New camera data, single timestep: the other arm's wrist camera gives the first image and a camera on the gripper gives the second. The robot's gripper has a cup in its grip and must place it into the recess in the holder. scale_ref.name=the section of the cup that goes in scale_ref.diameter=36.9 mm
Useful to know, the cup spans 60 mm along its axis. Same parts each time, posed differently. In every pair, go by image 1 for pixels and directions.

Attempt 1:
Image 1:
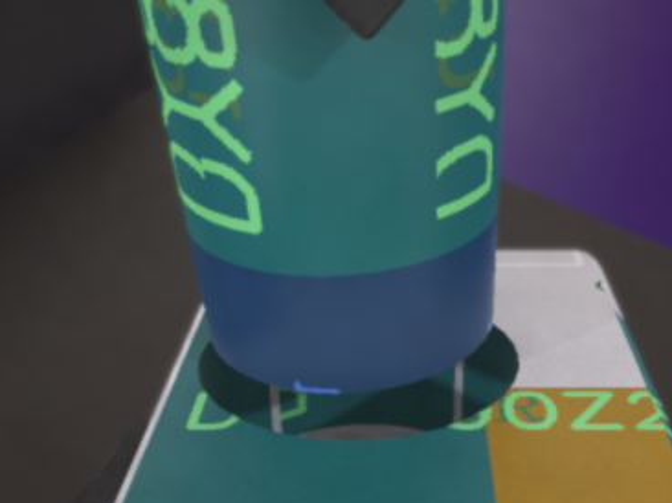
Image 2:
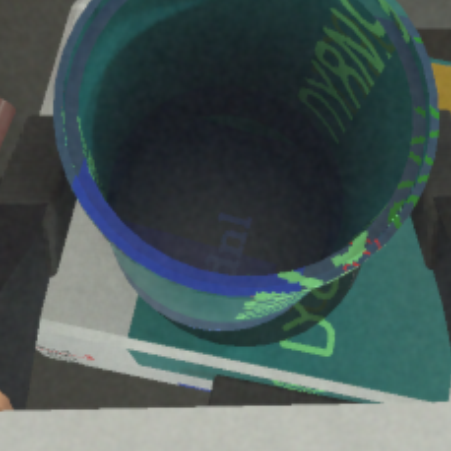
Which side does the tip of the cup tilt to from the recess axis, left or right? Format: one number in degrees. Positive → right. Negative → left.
2
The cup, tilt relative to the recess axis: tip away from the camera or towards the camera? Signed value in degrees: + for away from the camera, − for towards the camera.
4
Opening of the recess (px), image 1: [359, 356]
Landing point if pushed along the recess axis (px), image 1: [352, 343]

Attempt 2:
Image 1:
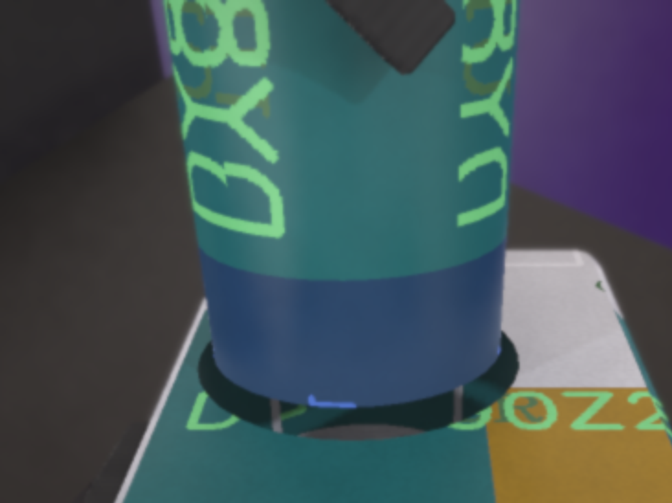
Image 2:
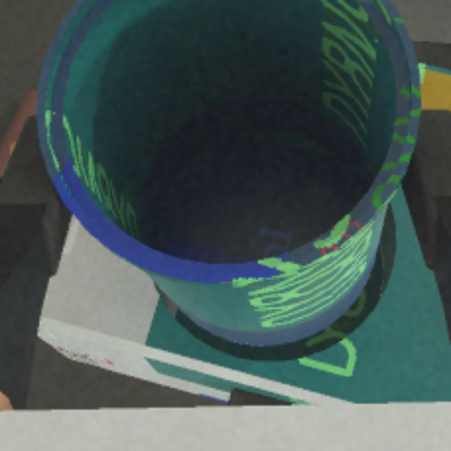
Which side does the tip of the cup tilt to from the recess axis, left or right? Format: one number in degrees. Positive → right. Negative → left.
1
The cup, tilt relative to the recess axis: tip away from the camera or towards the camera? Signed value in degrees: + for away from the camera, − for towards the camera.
-3
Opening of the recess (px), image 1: [359, 356]
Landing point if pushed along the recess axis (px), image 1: [358, 353]

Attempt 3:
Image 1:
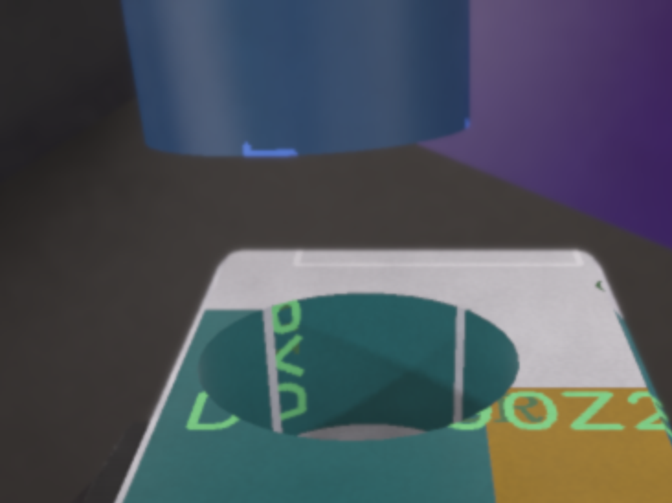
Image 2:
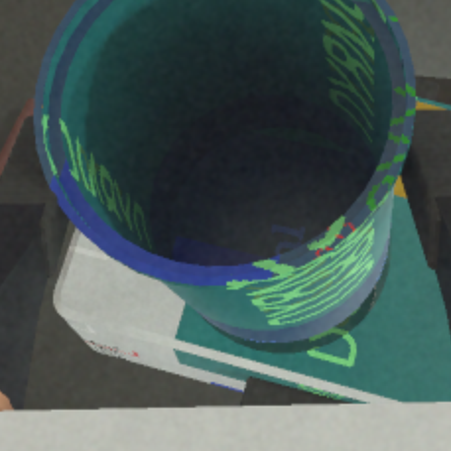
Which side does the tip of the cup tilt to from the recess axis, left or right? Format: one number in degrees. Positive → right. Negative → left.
2
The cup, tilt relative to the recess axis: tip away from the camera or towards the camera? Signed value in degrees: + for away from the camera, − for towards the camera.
-7
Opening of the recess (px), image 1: [359, 356]
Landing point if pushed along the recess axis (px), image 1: [321, 353]
